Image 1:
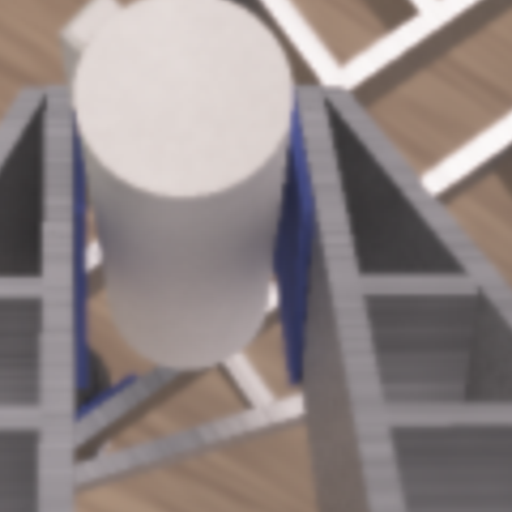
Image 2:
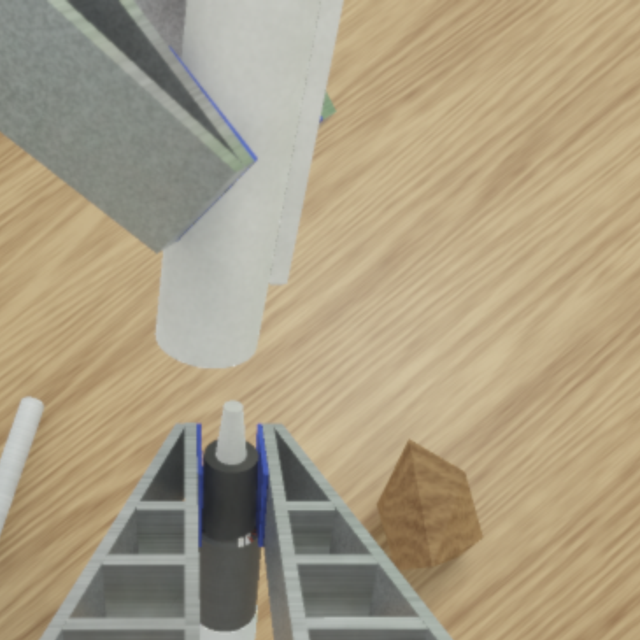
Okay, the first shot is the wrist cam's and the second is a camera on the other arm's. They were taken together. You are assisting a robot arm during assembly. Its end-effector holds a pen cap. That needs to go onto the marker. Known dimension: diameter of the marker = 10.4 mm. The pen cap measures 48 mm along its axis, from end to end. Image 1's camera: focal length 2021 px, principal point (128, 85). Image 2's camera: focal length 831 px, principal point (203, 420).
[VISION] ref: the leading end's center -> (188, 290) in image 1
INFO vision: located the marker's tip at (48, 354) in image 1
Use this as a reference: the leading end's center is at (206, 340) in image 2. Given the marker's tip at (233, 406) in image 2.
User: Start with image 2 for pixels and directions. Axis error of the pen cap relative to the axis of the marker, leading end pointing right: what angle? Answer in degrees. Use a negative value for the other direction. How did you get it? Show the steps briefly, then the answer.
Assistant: Leading end at (206, 340)
30 mm back along its center line: (236, 122)
If it were straight, that would be at (210, 121)
The difference has a component of 25.7 px right
At about 8.65 px/mm, that's 25.7 / 8.65 = 3.0 mm
Its rear end leans asin(3.0 / 30) = 6° that way, so its leading end points left
=> -6
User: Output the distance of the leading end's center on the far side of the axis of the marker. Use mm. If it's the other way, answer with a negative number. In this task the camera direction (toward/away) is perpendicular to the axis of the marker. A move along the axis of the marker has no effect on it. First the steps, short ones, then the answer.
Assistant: Leading end at (206, 340), marker at (233, 406)
Gap along the axis ≈ 20.1 mm
Pushed straight on, it lands at (203, 451)
Its miss has a component of 46.4 px towards the camera
Scale that way ≈ 3.95 px/mm
Offset = 46.4 / 3.95 = 11.7 mm
=> -11.7
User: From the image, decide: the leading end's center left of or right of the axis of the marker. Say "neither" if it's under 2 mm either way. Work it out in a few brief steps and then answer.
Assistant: Leading end at (206, 340), marker at (233, 406)
Gap along the axis ≈ 20.1 mm
Pushed straight on, it lands at (203, 451)
Its miss has a component of 27.8 px left
Scale that way ≈ 6.32 px/mm
Offset = 27.8 / 6.32 = 4.4 mm
=> left
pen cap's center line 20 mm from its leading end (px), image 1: (186, 220)
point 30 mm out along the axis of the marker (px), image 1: (42, 296)
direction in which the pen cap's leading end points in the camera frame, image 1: [0.03, 0.36, 0.93]
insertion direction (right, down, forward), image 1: [-0.02, 0.28, 0.96]
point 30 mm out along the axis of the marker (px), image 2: (241, 237)
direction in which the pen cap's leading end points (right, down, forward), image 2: [-0.11, 0.78, 0.61]
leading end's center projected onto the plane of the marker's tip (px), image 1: (177, 329)
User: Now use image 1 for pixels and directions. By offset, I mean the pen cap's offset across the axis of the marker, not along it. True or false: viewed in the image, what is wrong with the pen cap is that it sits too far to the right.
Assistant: True
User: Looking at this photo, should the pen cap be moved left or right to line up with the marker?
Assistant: It should be moved left.
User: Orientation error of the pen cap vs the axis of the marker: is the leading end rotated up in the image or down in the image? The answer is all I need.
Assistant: down
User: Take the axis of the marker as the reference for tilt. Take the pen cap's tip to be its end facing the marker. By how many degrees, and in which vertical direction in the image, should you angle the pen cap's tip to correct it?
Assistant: 5° up
